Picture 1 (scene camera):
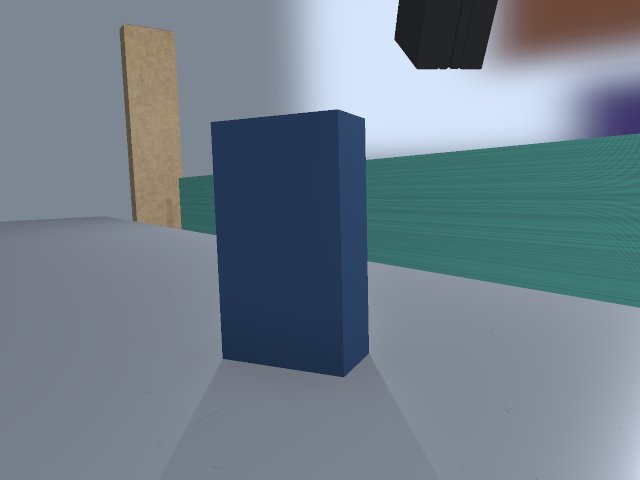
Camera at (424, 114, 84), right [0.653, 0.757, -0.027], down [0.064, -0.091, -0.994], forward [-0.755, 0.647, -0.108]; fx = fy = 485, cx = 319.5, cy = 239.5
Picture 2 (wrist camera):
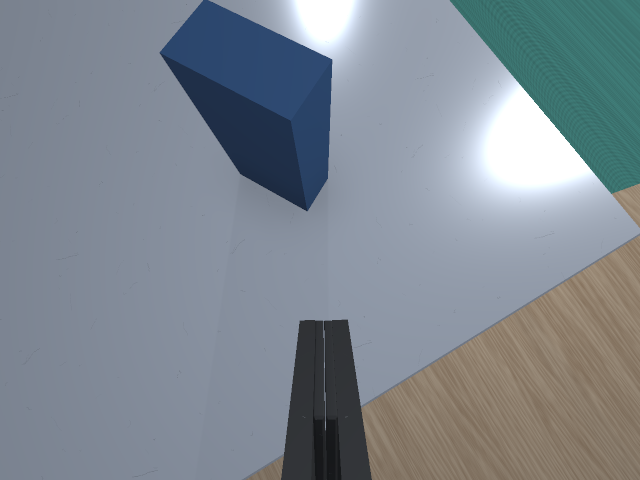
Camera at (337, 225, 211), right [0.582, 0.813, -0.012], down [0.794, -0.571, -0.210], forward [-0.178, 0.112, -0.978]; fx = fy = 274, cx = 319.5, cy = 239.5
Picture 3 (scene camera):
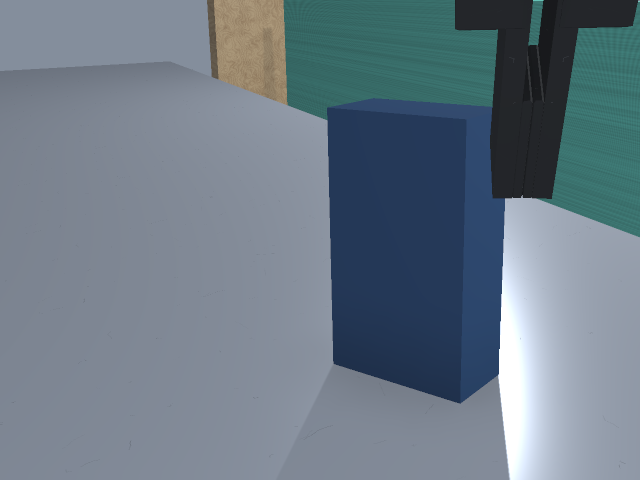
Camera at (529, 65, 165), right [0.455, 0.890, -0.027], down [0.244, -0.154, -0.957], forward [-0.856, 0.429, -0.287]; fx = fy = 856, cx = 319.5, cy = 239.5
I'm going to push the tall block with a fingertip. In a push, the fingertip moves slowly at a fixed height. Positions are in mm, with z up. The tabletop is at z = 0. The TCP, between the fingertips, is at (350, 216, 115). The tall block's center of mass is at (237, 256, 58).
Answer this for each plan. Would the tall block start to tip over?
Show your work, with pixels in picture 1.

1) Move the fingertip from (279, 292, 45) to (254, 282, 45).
Center of mass: (292, 241)
Path: (406, 266) to (354, 263)
The push is 45 mm up, and the edge of the base is 35 mm past the center of mass.
Tipping takes table friction over about 0.8, and most tables have less.
Answer: No
